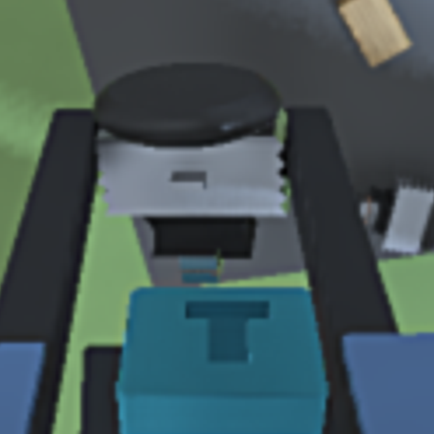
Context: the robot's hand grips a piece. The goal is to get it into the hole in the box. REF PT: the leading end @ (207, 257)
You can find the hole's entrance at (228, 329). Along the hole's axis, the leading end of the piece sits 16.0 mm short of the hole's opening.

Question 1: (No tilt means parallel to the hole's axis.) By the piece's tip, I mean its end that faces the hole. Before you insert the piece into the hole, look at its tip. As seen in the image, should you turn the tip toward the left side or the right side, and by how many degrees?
The left side, 6 degrees
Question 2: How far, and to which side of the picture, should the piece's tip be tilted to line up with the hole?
6° to the left
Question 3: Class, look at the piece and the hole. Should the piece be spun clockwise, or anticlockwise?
anticlockwise
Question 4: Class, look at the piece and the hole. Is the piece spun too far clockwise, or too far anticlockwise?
clockwise
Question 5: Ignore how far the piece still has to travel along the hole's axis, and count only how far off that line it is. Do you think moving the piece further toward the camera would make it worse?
No
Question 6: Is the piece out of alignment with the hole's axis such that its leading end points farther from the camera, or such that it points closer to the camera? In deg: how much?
farther, 1°
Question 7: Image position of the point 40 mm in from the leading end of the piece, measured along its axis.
(188, 121)
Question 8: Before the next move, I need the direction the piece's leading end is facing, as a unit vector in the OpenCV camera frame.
[0.08, 0.82, 0.57]
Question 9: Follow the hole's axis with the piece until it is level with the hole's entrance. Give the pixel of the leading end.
(207, 304)
